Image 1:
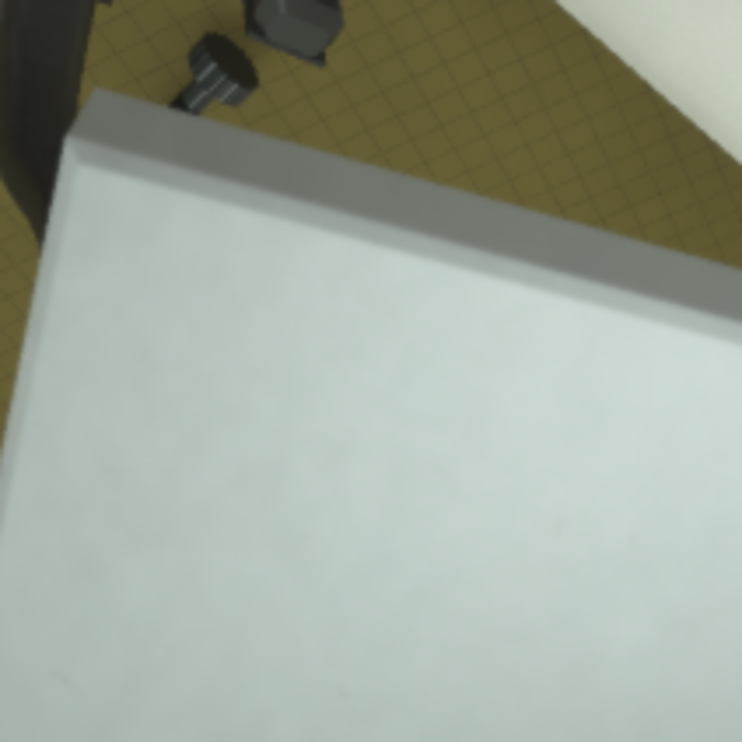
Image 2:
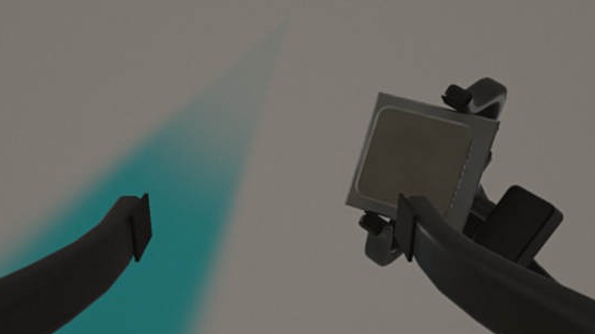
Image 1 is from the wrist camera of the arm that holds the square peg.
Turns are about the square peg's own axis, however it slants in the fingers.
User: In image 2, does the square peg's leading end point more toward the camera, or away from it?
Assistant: toward

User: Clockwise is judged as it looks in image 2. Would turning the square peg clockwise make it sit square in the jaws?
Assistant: yes
